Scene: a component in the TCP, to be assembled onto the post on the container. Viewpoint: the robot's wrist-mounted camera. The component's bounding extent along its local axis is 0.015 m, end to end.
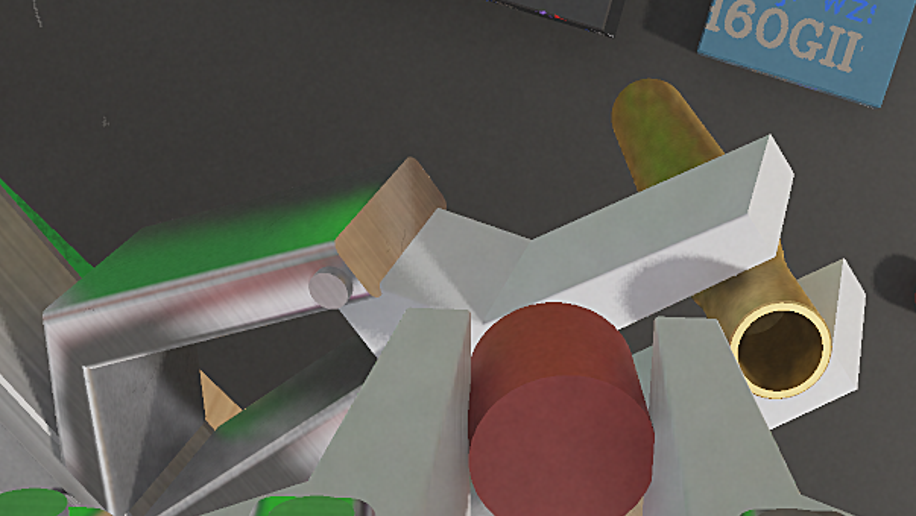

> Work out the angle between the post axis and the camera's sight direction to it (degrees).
24
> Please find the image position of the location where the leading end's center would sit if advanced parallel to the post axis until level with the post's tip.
(549, 359)
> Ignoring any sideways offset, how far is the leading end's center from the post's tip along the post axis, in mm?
4.7 mm
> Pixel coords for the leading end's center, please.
(551, 377)
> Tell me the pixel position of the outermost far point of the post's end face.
(793, 397)
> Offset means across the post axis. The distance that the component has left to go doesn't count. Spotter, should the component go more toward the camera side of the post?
No
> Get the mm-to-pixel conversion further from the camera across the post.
9.2
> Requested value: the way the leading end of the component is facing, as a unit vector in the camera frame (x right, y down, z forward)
[-0.14, -0.44, 0.89]
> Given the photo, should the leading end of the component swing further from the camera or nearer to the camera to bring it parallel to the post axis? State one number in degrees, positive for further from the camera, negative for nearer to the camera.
5
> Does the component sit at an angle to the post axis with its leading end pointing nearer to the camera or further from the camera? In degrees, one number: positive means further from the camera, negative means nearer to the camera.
-5
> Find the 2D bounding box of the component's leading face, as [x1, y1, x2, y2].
[466, 300, 633, 450]
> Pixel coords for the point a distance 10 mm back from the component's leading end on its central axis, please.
(559, 429)
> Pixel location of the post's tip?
(780, 351)
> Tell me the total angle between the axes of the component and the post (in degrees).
5
